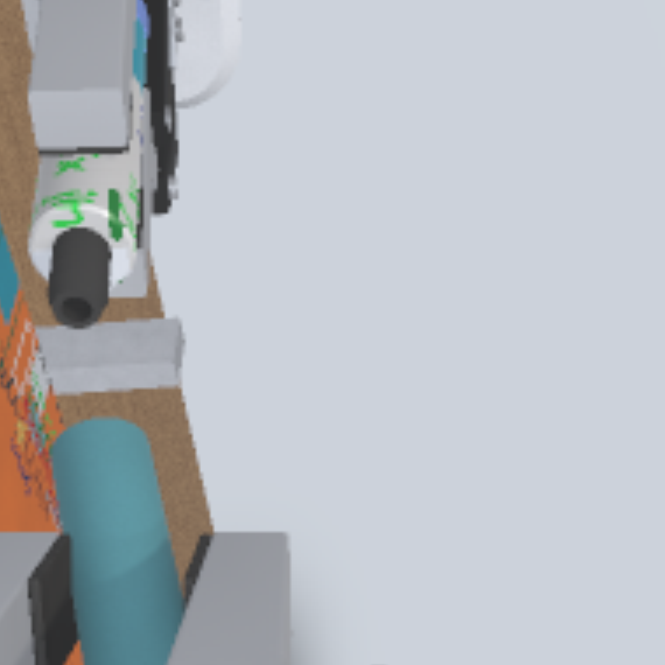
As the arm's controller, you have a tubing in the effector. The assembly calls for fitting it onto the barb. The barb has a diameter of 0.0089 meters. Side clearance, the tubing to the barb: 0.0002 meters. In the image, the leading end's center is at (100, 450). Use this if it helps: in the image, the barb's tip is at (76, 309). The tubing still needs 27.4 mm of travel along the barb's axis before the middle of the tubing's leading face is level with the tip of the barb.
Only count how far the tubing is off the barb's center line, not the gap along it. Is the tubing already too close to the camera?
No

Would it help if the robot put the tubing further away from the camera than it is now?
No

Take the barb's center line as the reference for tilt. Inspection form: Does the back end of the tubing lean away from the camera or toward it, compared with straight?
The back end leans 4° away from the camera.

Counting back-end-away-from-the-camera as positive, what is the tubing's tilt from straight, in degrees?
4 degrees

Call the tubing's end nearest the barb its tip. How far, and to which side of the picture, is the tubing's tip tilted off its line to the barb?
11° to the left

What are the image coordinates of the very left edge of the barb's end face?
(52, 306)

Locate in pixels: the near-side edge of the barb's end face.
(78, 289)

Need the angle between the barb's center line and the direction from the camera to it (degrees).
37

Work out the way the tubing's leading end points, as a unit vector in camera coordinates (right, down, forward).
[-0.24, -0.79, 0.56]

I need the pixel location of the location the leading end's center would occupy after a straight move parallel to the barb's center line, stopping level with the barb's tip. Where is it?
(108, 324)

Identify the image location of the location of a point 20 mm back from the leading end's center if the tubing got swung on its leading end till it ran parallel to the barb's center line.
(92, 560)
